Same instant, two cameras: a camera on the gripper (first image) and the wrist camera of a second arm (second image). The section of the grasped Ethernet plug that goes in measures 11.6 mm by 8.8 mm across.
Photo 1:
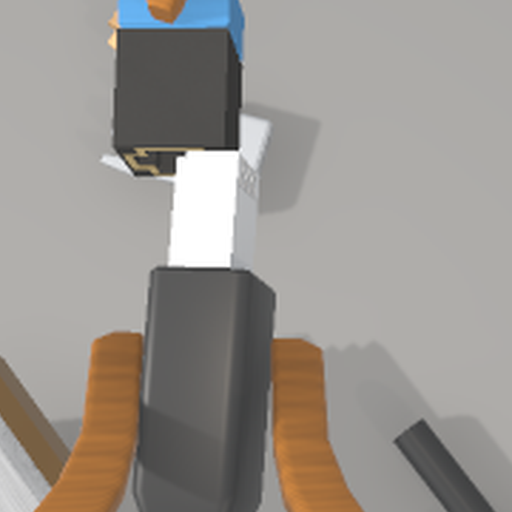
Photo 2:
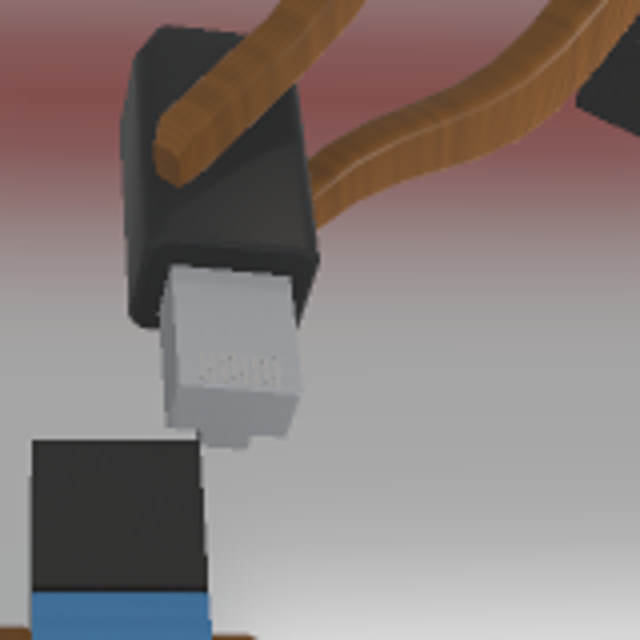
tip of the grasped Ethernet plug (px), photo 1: [224, 162]
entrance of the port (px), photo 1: [177, 161]
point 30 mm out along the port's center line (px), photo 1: [168, 382]
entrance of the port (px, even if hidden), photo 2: [112, 488]
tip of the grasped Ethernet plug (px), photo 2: [234, 412]
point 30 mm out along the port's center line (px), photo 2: [105, 250]
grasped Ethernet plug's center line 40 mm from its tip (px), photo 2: [208, 116]
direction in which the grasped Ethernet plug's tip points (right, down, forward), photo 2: [0.06, 0.83, -0.56]
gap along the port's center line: 3 mm
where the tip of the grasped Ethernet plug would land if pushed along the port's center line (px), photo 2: [236, 437]
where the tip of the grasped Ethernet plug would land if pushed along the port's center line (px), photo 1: [225, 139]

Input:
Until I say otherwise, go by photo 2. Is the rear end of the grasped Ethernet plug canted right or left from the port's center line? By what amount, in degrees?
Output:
left, 1°

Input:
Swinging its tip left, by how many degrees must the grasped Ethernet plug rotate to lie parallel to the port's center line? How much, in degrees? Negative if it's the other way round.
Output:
1

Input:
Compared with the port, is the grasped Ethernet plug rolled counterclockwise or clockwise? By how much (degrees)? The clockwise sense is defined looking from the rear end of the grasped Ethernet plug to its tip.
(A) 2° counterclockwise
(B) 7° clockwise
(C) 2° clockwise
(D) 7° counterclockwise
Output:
D

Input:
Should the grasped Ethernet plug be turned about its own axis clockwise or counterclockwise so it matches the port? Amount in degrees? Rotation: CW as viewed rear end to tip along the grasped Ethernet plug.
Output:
clockwise, 7°

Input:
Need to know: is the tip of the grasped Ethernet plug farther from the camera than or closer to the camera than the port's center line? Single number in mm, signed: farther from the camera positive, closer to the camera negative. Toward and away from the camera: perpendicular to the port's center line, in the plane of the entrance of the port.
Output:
-7

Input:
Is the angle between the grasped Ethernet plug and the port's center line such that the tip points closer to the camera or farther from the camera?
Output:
closer
